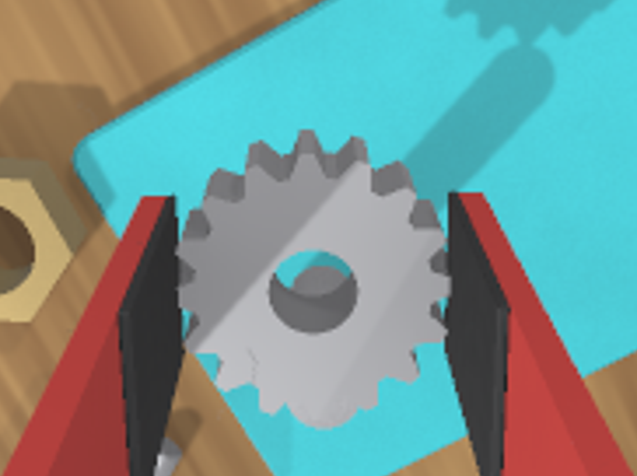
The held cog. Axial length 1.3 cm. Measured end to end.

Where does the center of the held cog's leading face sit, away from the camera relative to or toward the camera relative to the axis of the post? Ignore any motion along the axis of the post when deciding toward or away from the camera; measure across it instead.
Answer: Toward
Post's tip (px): (324, 394)
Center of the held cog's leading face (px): (312, 257)
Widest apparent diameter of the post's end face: 76 px
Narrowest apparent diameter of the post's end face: 69 px
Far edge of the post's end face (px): (324, 428)
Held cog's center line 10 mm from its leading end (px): (313, 283)
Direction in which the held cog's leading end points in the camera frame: [-0.02, -0.31, 0.95]
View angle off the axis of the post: 27°
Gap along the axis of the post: 1.6 mm
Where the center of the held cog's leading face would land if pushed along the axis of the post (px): (312, 253)
